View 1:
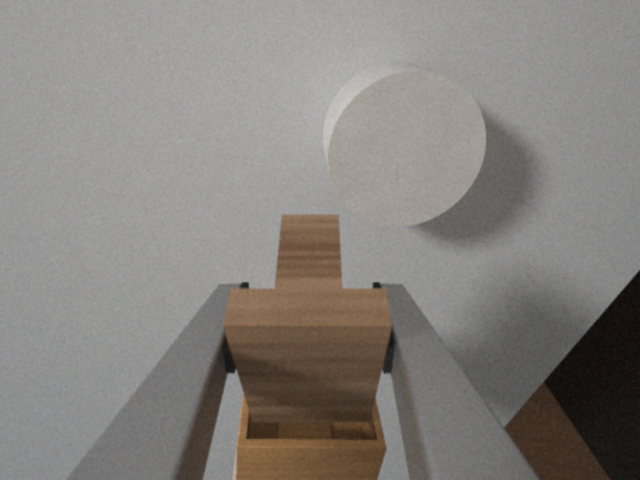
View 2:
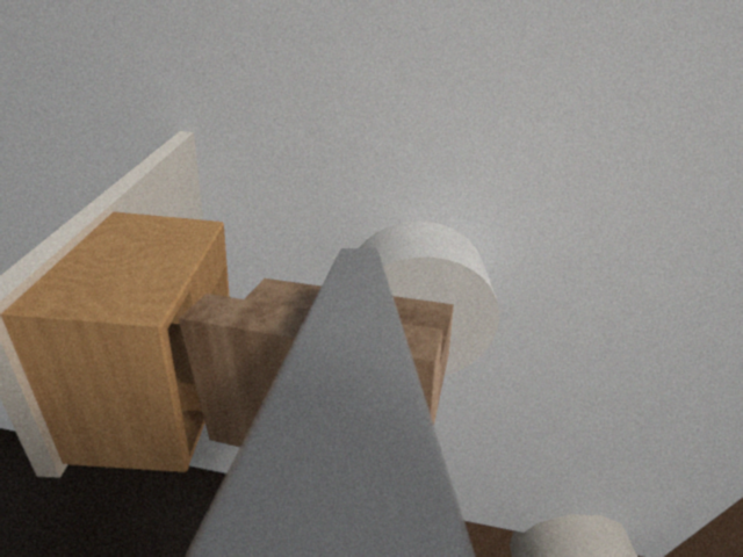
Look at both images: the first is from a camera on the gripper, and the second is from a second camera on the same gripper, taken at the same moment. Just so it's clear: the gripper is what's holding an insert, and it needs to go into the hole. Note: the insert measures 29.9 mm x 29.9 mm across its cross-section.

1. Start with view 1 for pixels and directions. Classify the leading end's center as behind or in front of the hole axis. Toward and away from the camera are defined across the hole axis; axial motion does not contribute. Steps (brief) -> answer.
View 1: leading end at [312, 367], hole at [310, 385]
View 2: leading end at [236, 337], hole at [206, 339]
Let g be the gap along the axis, d the offset away from view 1's camera, and s the offset to the right in view 1
s ≈ -0.2 mm
In view 1 it looks 4.8 mm out along the axis: 0.65 g + 0.76 d = 4.8
In view 2 it looks 5.8 mm out along the axis: 0.96 g + 0.22 d + 0.15 s = 5.8
Solving: g = 5.8 mm, d = 1.4 mm
=> Behind

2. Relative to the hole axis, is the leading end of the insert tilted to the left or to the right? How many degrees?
4° right

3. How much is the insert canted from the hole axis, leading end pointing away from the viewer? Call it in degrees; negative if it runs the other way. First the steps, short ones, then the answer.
Leading end at [312, 367]
30 mm back along its center line: [310, 304]
If it were straight, that would be at [323, 280]
The difference has a component of 21.0 px toward the viewer
At about 2.54 px/mm, that's 21.0 / 2.54 = 8.3 mm
Its tail end leans asin(8.3 / 30) = 16° that way, so its leading end points away from the viewer
=> +16
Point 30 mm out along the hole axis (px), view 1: [321, 302]
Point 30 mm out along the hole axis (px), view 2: [349, 351]
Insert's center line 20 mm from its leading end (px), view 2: [323, 353]
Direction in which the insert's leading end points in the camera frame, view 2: [-0.96, -0.13, 0.23]
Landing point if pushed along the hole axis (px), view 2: [208, 335]
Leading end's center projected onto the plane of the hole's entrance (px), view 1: [310, 381]

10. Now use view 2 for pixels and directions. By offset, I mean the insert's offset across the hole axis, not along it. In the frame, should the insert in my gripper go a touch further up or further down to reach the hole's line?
down

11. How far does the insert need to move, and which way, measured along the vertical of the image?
0.9 mm toward the bottom

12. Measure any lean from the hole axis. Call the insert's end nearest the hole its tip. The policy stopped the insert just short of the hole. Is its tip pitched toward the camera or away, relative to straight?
Its tip is pitched away from the camera.
